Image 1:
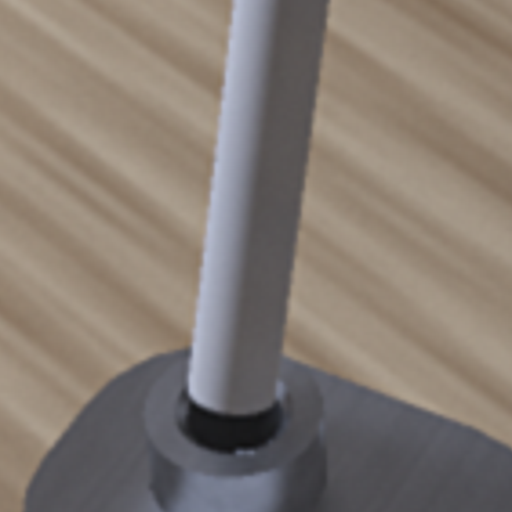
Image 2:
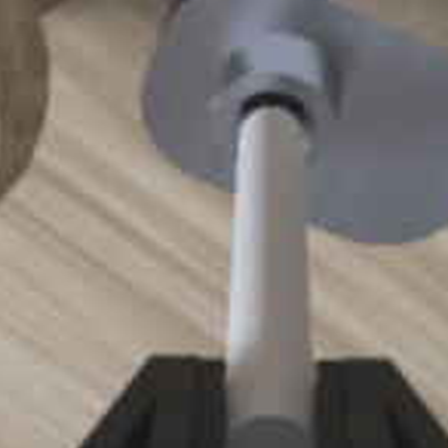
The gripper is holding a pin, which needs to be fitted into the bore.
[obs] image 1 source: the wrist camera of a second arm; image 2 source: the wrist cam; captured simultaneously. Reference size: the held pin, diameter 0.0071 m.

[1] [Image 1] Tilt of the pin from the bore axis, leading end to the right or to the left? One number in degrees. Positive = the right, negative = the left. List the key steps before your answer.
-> Leading end at [232, 391]
30 mm back along its center line: [275, 52]
If it were straight, that would be at [210, 115]
The difference has a component of 70.5 px to the right
At about 13.49 px/mm, that's 70.5 / 13.49 = 5.2 mm
Its tail end leans asin(5.2 / 30) = 10° that way, so its leading end points to the left
Answer: -10

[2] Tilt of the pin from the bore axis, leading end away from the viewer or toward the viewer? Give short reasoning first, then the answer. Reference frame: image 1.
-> Leading end at [232, 391]
30 mm back along its center line: [275, 52]
If it were straight, that would be at [210, 115]
The difference has a component of 74.9 px away from the viewer
At about 8.95 px/mm, that's 74.9 / 8.95 = 8.4 mm
Its tail end leans asin(8.4 / 30) = 16° that way, so its leading end points toward the viewer
Answer: Toward

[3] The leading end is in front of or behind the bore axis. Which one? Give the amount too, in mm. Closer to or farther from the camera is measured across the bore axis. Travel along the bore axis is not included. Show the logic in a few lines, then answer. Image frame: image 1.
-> Image 1: leading end at [232, 391], bore at [233, 410]
Image 2: leading end at [271, 136], bore at [274, 124]
Let g be the gap along the axis, d the offset away from image 1's camera, and s the offset to the right in image 1
s ≈ 0.0 mm
In image 1 it looks 1.5 mm out along the axis: 0.67 g + 0.74 d = 1.5
In image 2 it looks 1.4 mm out along the axis: 0.59 g - 0.75 d - 0.29 s = 1.4
Solving: g = 2.3 mm, d = -0.1 mm
Answer: 0.1 mm in front
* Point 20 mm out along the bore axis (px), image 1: [220, 234]
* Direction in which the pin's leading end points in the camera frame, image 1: [-0.13, 0.87, 0.48]
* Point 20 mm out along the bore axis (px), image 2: [250, 235]
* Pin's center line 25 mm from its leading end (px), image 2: [270, 214]
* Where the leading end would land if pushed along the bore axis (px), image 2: [273, 125]
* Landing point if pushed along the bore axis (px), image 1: [233, 410]
